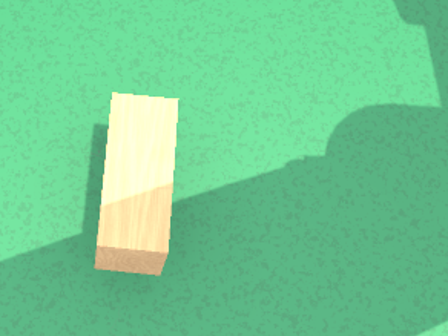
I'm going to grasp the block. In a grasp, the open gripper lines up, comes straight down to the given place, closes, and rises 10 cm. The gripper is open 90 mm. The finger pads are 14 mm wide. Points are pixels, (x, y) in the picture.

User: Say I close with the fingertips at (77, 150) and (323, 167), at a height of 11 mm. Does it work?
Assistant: Yes.
